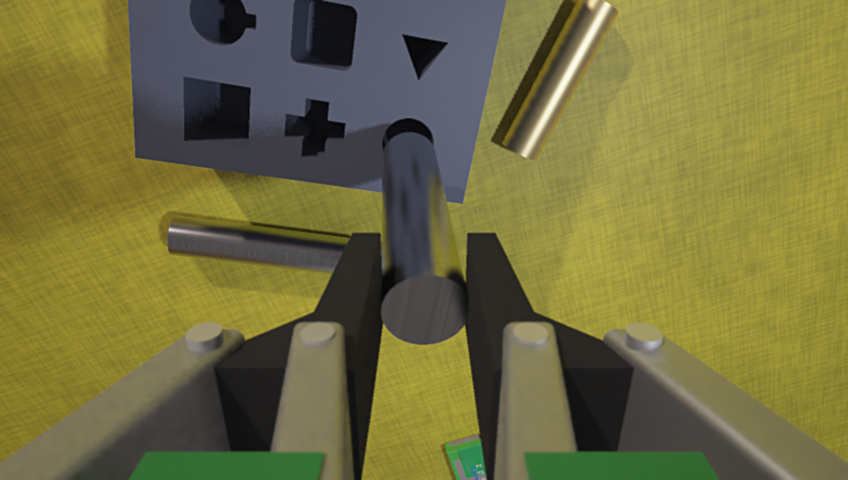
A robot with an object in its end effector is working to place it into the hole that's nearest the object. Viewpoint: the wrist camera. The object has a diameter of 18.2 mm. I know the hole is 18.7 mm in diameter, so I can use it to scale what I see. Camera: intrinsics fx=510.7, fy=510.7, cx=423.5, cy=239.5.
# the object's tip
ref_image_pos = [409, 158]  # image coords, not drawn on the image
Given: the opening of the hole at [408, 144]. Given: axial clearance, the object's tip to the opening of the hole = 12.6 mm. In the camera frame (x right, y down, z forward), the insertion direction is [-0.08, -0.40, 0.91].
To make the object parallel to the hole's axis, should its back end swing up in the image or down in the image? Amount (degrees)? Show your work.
Tip at [409, 158]
50 mm back along its center line: [417, 234]
If it were straight, that would be at [419, 209]
The difference has a component of 24.8 px down in the image
At about 3.69 px/mm, that's 24.8 / 3.69 = 6.7 mm
Its back end leans asin(6.7 / 50) = 8° that way, so its tip points up in the image
Answer: Up, 8 degrees
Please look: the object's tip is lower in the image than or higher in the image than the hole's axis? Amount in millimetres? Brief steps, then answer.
Tip at [409, 158], hole at [408, 144]
Gap along the axis ≈ 12.6 mm
Pushed straight in, it lands at [407, 149]
Its miss has a component of 5.1 px down in the image
Scale that way ≈ 2.75 px/mm
Offset = 5.1 / 2.75 = 1.9 mm
Answer: Lower, 1.9 mm
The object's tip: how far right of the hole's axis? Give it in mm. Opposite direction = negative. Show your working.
Tip at [409, 158], hole at [408, 144]
Gap along the axis ≈ 12.6 mm
Pushed straight in, it lands at [407, 149]
Its miss has a component of 0.6 px left
Scale that way ≈ 2.78 px/mm
Offset = 0.6 / 2.78 = 0.2 mm
Answer: -0.2
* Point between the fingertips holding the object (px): [424, 278]
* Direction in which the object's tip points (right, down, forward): [-0.07, -0.52, 0.85]
